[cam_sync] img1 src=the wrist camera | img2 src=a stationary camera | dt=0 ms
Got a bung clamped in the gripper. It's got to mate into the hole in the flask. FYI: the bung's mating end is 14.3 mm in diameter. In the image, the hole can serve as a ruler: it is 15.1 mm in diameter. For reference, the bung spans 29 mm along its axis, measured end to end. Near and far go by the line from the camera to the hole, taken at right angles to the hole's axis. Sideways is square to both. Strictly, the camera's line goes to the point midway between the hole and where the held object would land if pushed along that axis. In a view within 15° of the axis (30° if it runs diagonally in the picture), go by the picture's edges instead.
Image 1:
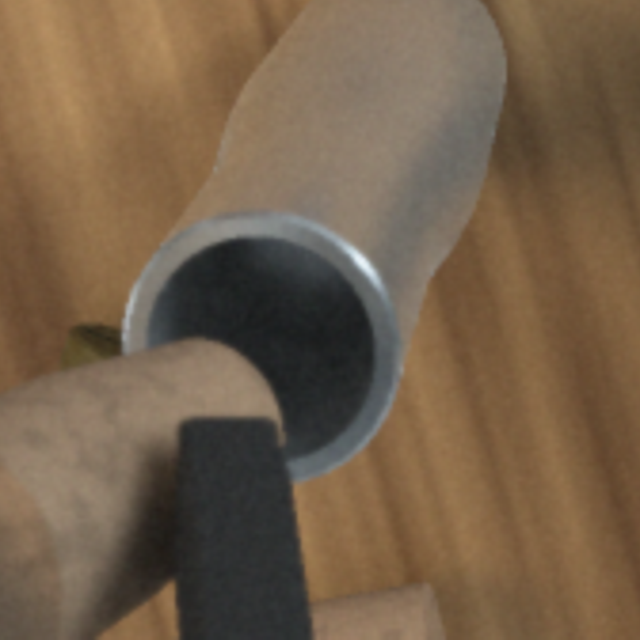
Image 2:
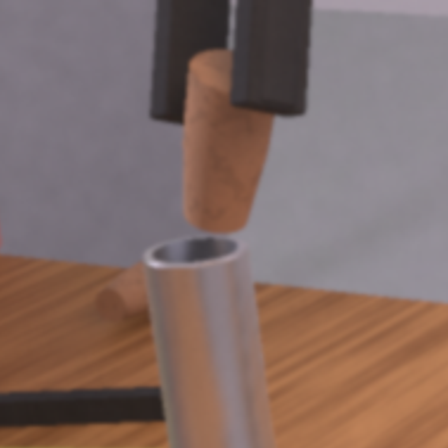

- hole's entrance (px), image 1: (260, 349)
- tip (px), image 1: (207, 423)
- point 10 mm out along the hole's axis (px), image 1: (238, 393)
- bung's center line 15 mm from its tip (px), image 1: (80, 494)
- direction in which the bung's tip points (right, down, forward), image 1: [0.54, -0.06, 0.84]
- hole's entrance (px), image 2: (195, 250)
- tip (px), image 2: (215, 216)
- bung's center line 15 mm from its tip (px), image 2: (226, 142)
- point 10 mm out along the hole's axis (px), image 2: (187, 195)
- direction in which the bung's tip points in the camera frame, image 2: [-0.25, 0.79, 0.56]
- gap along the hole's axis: 5.6 mm
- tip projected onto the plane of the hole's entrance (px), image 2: (220, 247)
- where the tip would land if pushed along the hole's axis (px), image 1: (220, 398)

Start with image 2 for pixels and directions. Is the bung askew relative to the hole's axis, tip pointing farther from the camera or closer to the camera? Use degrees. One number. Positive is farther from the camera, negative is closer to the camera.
17

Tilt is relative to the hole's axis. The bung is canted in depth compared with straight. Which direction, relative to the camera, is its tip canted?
Away from the camera

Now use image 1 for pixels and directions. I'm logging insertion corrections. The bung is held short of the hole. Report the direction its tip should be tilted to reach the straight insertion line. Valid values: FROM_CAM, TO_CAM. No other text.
FROM_CAM

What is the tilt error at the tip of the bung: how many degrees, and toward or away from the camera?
11° toward the camera
